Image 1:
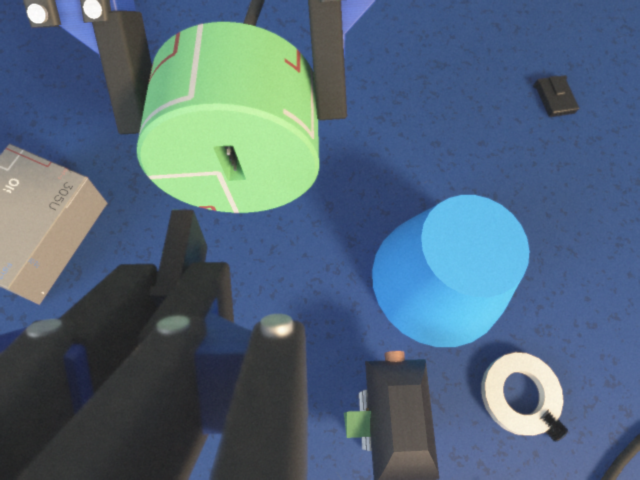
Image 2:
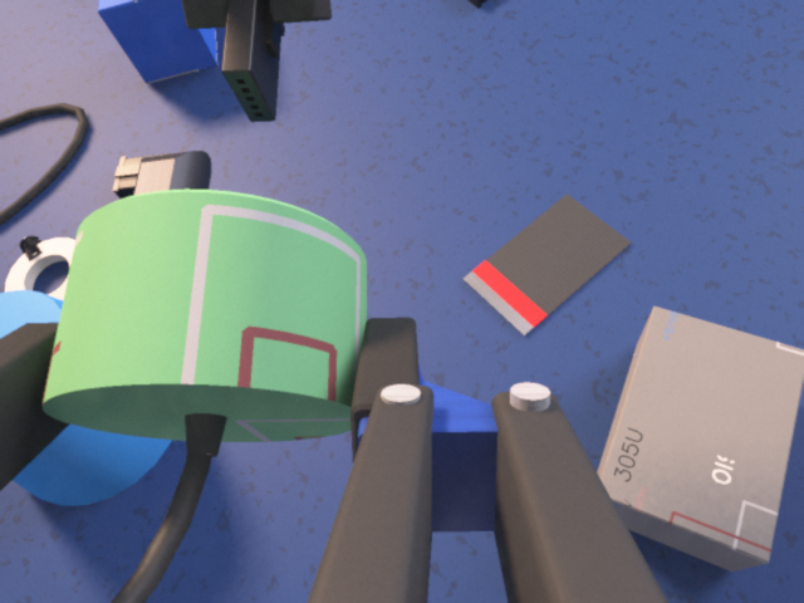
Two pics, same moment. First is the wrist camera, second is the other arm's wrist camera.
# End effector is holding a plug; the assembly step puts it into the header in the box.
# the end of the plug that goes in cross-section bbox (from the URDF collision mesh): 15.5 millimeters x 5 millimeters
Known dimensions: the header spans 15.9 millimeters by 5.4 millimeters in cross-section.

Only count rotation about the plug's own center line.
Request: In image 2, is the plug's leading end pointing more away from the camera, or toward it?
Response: Toward
